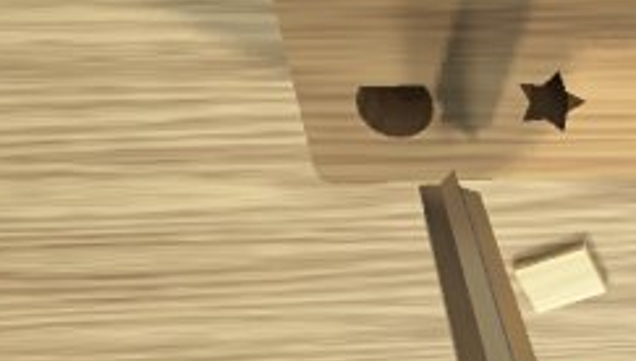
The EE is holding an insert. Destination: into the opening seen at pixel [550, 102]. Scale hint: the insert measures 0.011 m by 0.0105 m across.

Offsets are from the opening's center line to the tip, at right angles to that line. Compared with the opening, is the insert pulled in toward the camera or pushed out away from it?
Pushed out
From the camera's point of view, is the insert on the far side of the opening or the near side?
The far side
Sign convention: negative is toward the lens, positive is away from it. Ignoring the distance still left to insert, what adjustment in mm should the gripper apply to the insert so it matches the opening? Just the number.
-18
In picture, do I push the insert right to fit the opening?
Yes
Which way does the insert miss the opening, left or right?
left
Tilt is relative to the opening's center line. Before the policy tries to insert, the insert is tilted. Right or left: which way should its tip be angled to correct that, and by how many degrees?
Right, 13.4 degrees
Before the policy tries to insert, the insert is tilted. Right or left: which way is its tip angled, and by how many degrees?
Left, 13.4 degrees
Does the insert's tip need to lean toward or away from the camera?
It needs to lean toward the camera.
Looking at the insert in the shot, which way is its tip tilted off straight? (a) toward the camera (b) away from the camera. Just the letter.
b
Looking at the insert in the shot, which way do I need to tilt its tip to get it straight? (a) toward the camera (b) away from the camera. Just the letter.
a
